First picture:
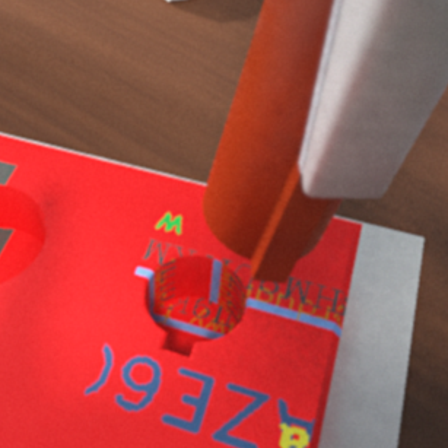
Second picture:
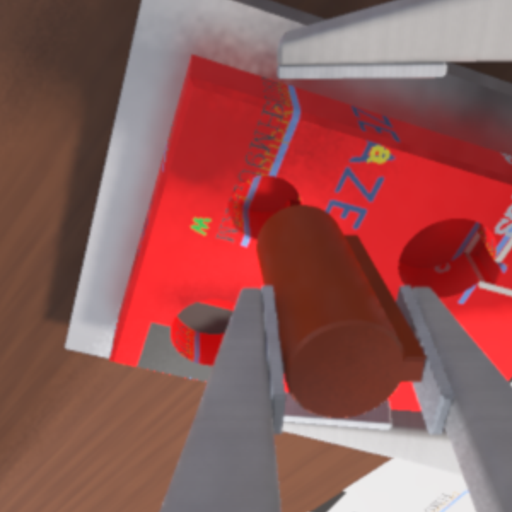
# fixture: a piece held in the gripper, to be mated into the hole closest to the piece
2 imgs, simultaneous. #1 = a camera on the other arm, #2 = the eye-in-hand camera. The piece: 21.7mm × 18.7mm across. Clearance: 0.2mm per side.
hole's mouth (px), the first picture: x=195, y=295
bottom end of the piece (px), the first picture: x=261, y=214
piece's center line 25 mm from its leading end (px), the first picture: x=311, y=98
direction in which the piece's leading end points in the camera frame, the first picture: [-0.10, 0.63, 0.77]
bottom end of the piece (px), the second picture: x=298, y=244
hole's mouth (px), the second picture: x=265, y=209
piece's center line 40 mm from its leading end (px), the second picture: x=336, y=348
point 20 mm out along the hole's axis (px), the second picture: x=270, y=251
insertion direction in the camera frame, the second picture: [0.00, -0.63, 0.78]
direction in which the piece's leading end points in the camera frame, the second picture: [-0.04, -0.51, 0.86]
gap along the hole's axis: 30 mm
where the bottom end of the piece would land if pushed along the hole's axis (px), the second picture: x=286, y=179
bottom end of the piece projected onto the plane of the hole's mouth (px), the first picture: x=244, y=319
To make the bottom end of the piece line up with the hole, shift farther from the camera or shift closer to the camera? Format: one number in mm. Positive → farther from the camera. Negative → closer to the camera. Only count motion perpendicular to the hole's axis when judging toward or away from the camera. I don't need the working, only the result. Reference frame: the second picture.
+8
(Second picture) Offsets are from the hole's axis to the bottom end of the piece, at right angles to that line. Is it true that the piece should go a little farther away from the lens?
Yes
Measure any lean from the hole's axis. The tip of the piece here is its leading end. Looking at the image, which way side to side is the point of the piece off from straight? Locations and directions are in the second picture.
Left
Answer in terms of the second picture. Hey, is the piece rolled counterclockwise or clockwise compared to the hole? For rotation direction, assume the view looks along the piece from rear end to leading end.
counterclockwise
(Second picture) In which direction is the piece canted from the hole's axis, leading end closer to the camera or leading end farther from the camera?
farther
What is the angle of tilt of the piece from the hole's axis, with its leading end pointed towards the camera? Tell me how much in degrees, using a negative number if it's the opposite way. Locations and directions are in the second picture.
-7
